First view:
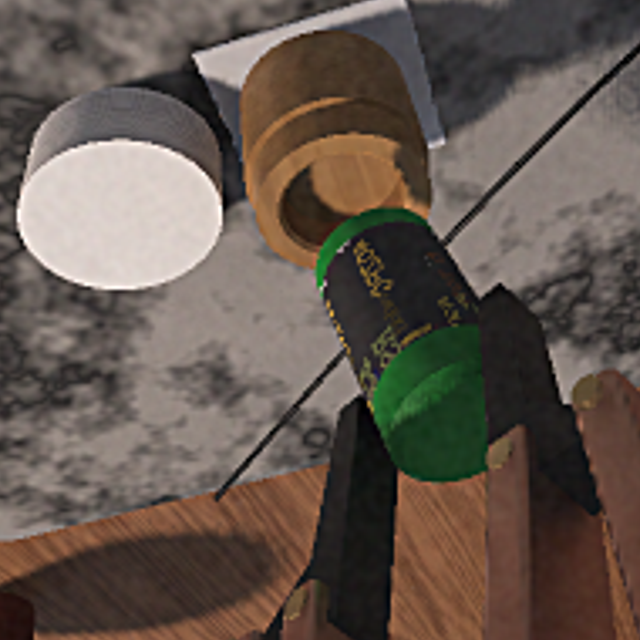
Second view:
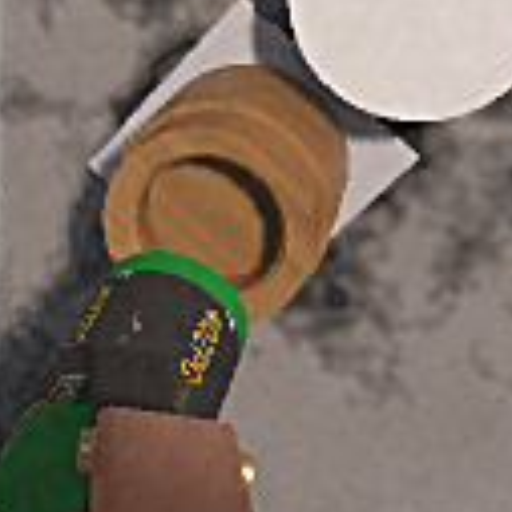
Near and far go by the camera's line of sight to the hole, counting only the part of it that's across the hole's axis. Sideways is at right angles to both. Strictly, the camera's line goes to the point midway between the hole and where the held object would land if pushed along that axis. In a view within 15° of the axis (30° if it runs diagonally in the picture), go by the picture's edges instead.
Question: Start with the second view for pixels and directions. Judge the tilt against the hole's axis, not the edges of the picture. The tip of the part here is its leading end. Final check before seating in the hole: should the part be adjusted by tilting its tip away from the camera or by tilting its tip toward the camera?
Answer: It should be adjusted by tilting its tip 11° away from the camera.

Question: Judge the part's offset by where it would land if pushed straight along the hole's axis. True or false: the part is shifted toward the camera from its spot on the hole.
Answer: False
